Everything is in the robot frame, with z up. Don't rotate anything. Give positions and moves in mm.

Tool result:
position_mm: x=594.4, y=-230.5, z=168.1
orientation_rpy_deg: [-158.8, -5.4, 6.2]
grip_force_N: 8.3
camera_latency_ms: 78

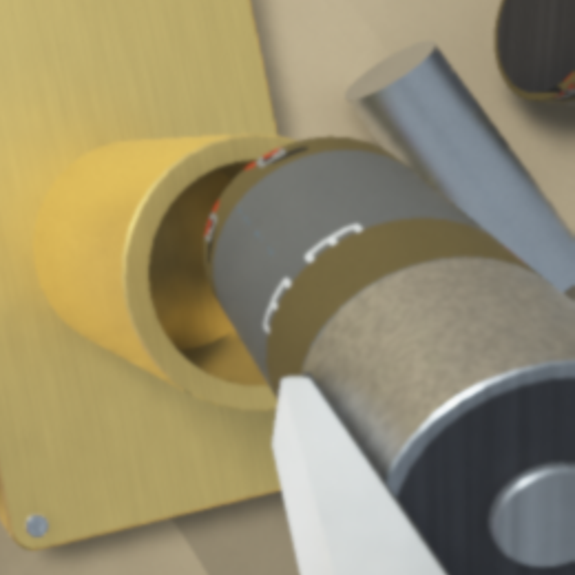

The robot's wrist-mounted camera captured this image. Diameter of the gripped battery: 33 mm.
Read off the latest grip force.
8.3 N
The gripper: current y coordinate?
-230.5
